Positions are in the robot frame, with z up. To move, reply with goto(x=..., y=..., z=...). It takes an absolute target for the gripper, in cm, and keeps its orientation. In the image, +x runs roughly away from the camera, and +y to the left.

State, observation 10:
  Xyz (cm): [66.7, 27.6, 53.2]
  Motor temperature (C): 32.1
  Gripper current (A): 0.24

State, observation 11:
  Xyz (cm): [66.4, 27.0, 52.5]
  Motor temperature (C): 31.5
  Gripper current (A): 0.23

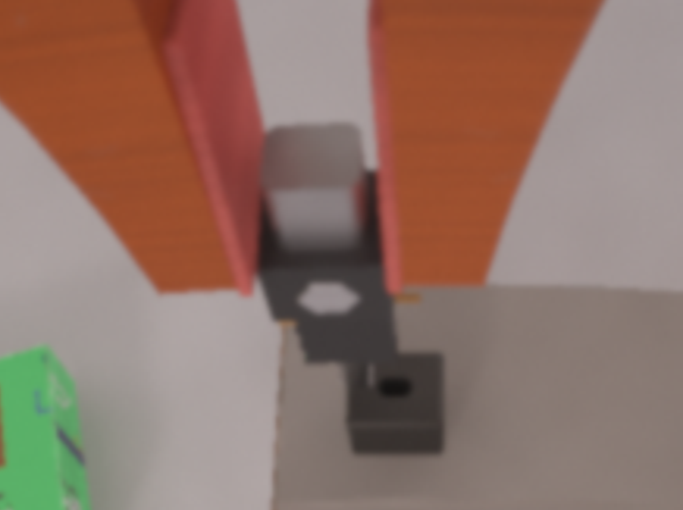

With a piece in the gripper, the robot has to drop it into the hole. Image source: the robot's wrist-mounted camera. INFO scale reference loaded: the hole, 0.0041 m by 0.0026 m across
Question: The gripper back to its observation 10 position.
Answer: goto(x=66.7, y=27.6, z=53.2)
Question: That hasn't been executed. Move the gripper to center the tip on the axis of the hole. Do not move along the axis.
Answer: goto(x=66.4, y=26.6, z=52.5)
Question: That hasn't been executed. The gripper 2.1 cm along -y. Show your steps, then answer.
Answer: Now at [66.4, 27.0, 52.5]
Move by [0.0, -2.1, 0.0]
x: 66.4 + 0.0 = 66.4
y: 27.0 - 2.1 = 24.9
z: 52.5 + 0.0 = 52.5
Answer: goto(x=66.4, y=24.9, z=52.5)
